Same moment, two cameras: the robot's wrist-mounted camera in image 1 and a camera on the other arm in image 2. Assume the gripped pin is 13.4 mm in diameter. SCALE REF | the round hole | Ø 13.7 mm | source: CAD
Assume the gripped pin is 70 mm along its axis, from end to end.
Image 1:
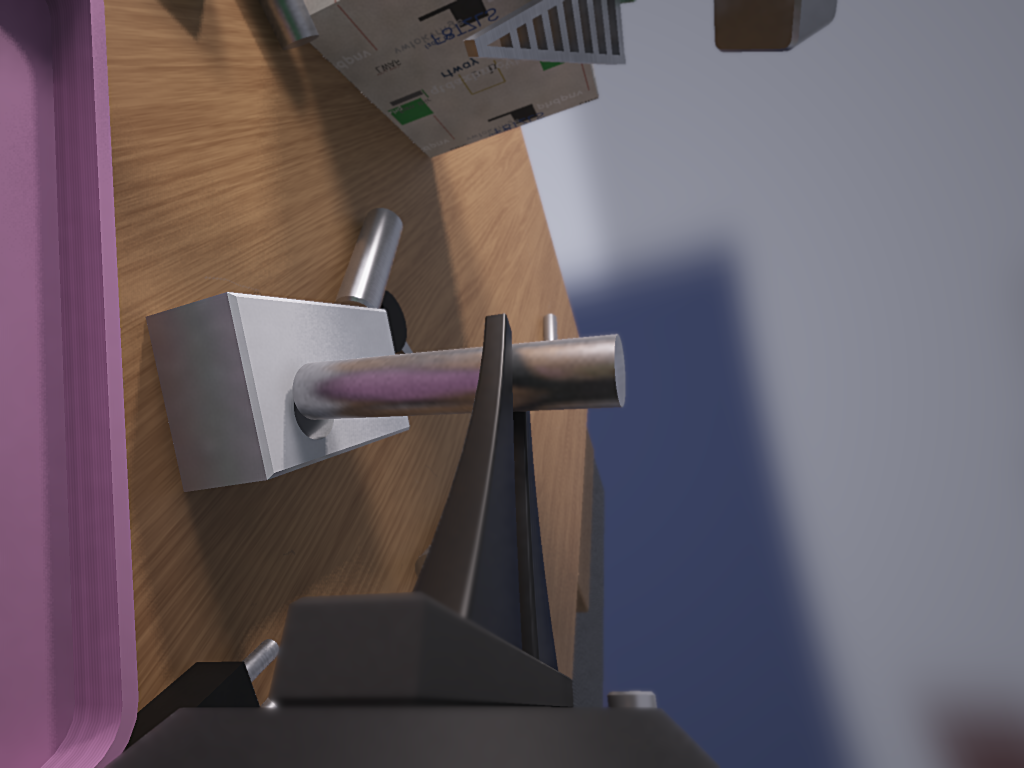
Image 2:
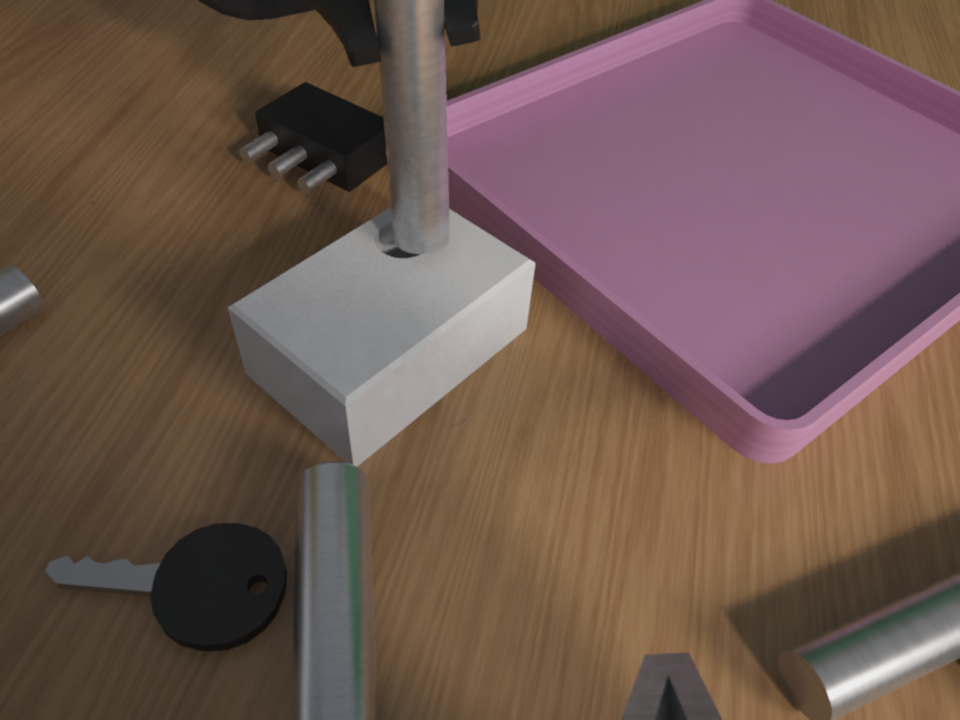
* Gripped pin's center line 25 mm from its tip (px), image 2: (416, 140)
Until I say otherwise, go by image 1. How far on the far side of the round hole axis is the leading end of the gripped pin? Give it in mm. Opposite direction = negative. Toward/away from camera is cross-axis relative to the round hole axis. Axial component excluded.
-1.6
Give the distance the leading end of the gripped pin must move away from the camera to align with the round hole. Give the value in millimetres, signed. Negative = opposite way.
1.6
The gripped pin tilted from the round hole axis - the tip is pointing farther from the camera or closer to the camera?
Farther
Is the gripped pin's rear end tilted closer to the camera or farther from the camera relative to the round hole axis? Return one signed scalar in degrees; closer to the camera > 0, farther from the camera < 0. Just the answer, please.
3
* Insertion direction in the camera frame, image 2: [-0.04, 0.65, 0.76]
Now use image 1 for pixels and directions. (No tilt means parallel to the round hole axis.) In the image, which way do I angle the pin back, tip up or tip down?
Tip down
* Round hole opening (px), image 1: (315, 411)
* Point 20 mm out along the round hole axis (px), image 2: (401, 170)
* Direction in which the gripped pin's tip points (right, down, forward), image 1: [-0.93, 0.06, 0.35]
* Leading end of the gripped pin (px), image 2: (421, 237)
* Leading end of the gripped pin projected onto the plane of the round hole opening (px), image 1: (306, 392)
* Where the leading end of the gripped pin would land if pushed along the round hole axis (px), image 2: (421, 245)
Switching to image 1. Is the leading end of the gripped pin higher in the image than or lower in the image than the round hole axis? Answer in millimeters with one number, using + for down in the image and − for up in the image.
-4.7
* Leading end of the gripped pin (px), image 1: (314, 391)
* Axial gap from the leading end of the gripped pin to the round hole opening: 2.3 mm
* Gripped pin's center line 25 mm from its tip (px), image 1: (406, 384)
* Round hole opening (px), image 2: (403, 239)
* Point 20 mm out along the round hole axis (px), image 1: (387, 397)
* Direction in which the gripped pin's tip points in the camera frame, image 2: [0.01, 0.73, 0.68]
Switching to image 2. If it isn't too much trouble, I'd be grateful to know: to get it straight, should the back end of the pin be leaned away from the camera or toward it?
Toward
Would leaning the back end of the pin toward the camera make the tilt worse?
No
